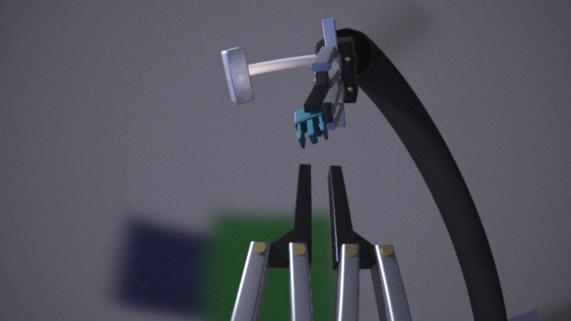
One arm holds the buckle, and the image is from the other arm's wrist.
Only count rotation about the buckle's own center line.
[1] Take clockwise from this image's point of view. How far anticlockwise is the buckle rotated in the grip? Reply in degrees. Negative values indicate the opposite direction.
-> 15
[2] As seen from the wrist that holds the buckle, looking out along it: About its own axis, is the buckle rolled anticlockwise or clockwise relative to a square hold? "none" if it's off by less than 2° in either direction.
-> Clockwise
